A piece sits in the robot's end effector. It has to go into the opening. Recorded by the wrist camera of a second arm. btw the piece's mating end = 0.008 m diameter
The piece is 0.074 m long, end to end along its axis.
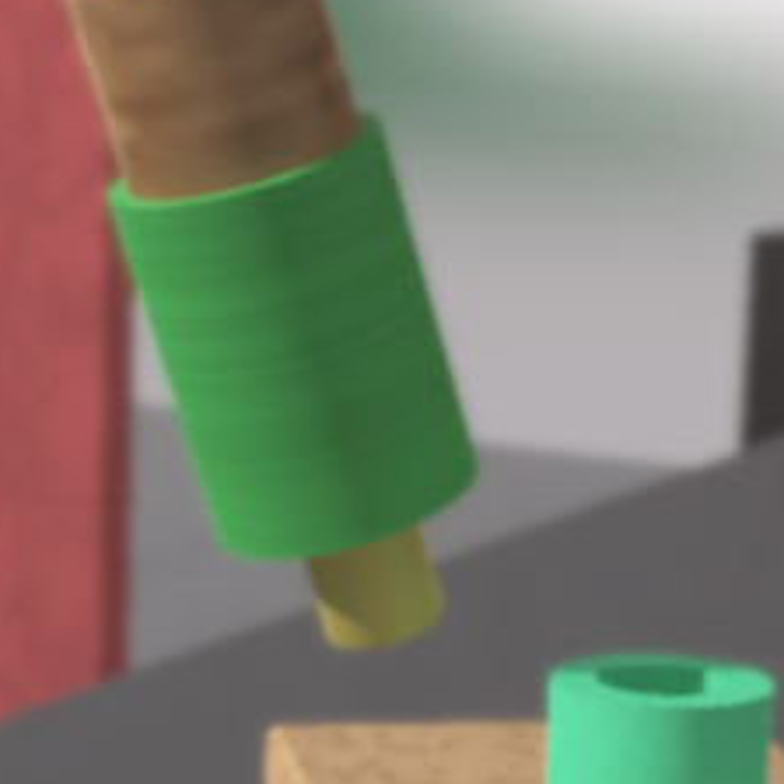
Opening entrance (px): [662, 679]
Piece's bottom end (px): [386, 623]
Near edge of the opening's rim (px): [664, 695]
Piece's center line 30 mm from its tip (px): [256, 196]
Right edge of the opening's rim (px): [728, 682]
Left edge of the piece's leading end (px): [328, 636]
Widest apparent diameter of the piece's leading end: 120 px
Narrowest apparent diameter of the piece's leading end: 45 px
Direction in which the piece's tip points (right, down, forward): [0.23, 0.89, 0.39]
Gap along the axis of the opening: 1 mm
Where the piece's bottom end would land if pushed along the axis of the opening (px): [385, 645]

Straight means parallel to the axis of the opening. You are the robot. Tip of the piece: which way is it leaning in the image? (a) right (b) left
a

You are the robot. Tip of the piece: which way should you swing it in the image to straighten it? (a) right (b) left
b

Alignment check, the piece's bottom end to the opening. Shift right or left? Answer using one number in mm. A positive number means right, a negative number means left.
18

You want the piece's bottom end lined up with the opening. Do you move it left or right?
Right

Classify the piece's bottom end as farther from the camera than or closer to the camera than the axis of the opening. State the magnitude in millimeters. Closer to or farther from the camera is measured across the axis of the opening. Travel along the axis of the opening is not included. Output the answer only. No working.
Farther, 7 mm

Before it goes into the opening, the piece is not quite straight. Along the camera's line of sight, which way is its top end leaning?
Toward the camera
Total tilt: 20 deg
